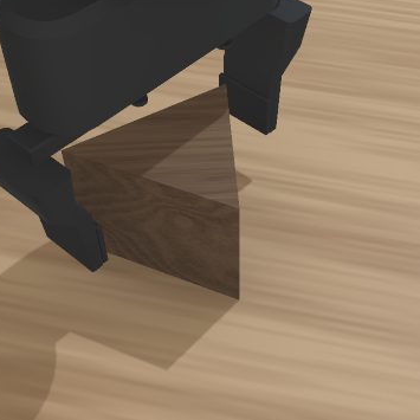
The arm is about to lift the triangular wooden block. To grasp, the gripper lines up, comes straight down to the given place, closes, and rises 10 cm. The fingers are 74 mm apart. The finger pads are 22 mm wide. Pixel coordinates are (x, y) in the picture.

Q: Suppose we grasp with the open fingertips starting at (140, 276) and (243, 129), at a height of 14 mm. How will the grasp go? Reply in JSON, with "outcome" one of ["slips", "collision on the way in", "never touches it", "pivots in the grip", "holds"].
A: {"outcome": "holds"}
